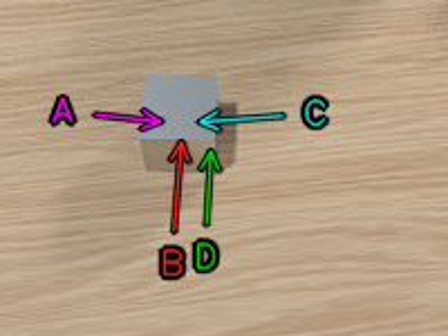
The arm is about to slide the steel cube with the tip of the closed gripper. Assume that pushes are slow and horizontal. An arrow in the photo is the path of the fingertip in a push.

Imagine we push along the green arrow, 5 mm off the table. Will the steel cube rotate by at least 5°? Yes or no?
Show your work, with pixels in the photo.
The push goes from [206, 224] to [210, 151].
In the photo, it goes mostly up.
The center of mass is at [181, 124]. Projected to the push's height, it's at [182, 134].
The push's line passes right of the center of mass.
Pushing up, right of the center of mass, turns it counterclockwise.
Answer: Yes
